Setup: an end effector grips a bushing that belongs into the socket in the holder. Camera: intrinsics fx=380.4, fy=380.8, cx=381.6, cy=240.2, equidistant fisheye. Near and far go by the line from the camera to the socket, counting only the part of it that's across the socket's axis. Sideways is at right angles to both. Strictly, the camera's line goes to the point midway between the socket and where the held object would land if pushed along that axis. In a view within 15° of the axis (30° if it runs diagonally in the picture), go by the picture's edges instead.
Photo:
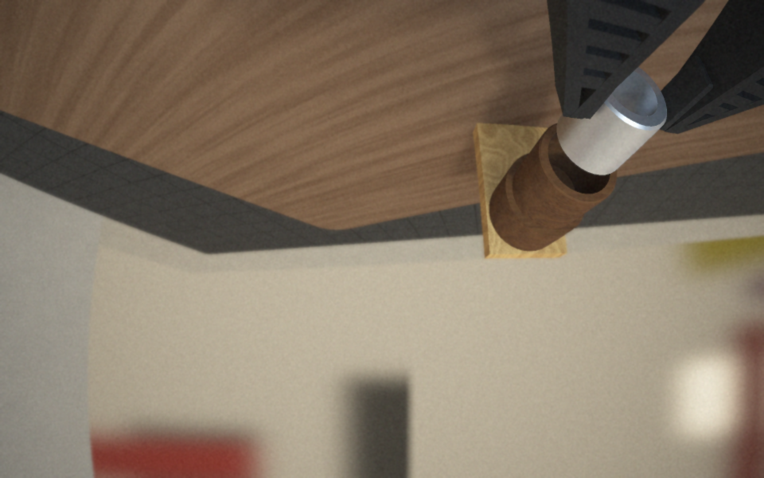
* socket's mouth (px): (580, 159)
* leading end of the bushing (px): (591, 140)
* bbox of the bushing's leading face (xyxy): [556, 108, 622, 174]
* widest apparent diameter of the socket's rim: 73 px
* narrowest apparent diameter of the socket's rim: 54 px
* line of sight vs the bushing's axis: 45°
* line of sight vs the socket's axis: 40°
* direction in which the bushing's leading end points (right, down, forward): [0.01, 0.30, 0.95]
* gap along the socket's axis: 7.8 mm
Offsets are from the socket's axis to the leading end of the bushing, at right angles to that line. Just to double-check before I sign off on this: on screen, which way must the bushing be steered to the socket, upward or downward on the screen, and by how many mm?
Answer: Downward, 1.5 mm
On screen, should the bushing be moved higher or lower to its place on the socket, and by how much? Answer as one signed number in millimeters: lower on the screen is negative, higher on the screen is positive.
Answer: -1.5 mm
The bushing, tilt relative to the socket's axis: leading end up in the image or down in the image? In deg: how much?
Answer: down, 2°
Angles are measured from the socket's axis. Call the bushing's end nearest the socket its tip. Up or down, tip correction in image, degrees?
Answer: Up 2°
